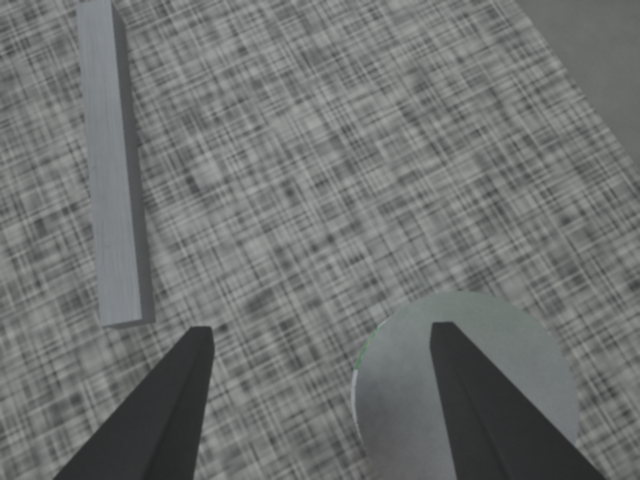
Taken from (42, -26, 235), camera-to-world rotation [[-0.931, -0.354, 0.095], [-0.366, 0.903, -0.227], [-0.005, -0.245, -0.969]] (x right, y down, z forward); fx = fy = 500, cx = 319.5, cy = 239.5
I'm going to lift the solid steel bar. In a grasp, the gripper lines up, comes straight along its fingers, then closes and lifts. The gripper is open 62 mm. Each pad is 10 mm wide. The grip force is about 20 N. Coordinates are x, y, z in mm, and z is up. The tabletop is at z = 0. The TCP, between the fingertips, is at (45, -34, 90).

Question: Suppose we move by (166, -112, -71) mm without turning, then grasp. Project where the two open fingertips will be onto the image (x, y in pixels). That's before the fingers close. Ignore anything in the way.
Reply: (36, 14) and (159, 12)

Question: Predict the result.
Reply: It swings in the fingers, since they grip too far from its center of mass.

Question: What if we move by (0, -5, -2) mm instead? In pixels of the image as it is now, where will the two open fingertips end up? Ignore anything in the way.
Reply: (222, 320) and (435, 316)

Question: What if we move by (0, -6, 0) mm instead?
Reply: (222, 317) and (437, 313)

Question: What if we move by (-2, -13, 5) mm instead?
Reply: (237, 295) and (457, 291)

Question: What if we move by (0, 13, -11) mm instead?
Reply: (201, 381) and (407, 377)

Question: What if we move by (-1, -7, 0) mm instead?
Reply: (226, 314) and (440, 310)
